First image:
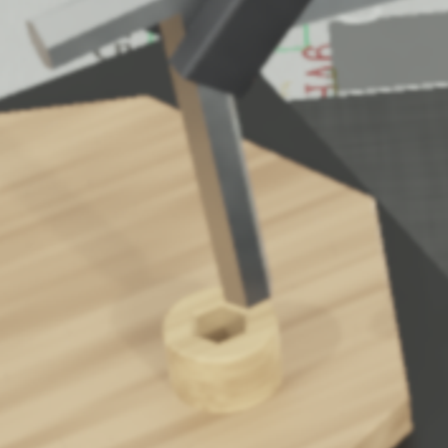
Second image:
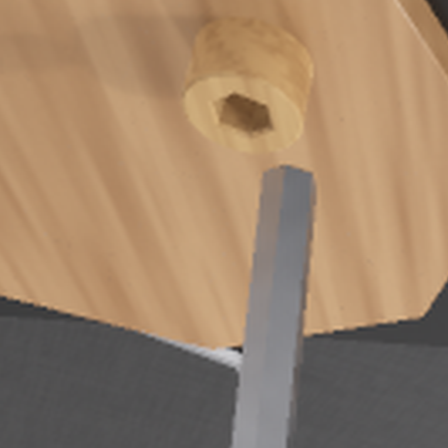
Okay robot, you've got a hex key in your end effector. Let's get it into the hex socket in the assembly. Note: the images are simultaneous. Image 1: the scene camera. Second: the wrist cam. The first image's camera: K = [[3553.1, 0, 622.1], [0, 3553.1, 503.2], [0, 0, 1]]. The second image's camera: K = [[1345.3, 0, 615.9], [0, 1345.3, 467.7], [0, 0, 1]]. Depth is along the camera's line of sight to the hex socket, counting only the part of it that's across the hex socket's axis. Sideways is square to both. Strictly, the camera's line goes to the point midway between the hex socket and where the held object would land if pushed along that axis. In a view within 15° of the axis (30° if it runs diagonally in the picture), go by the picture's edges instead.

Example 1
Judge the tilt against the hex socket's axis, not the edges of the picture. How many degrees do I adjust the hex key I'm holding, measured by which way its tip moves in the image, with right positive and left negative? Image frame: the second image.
4°
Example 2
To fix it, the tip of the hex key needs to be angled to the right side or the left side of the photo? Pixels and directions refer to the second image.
It needs to be angled to the right side.
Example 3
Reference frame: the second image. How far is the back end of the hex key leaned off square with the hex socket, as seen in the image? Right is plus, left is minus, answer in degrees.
4°
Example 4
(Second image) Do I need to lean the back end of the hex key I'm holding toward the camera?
Yes.
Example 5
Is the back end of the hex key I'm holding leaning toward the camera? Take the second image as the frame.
No.
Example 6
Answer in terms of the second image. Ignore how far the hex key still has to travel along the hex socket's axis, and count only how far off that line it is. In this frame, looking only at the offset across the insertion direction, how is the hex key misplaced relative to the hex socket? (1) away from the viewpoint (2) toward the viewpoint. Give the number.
2
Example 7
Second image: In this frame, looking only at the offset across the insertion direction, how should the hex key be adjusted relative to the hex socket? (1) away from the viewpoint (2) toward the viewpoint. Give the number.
1
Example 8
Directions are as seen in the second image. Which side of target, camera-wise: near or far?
Near.
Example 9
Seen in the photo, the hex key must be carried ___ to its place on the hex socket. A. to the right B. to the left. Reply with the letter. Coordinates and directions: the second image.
B
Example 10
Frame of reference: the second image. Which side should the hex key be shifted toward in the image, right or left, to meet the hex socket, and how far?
Left, 7.4 mm
